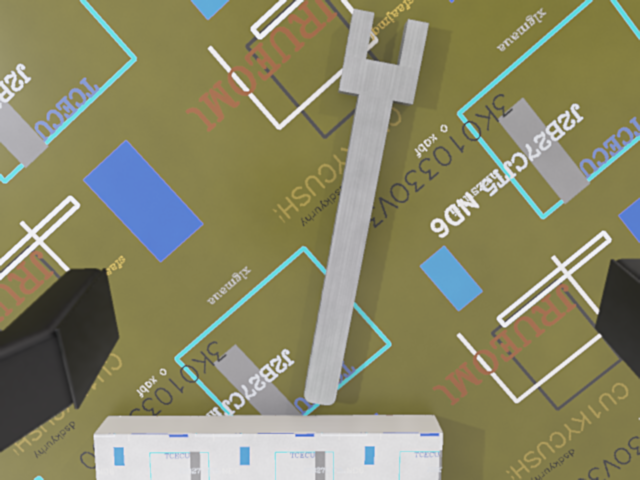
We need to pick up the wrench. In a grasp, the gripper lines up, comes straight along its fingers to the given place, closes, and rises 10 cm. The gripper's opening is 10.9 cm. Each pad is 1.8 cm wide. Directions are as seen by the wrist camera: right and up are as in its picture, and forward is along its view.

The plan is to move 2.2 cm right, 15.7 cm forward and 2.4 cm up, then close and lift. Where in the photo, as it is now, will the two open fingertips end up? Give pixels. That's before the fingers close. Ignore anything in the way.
(273, 220) and (483, 217)

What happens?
It's held firmly, and lifts cleanly.
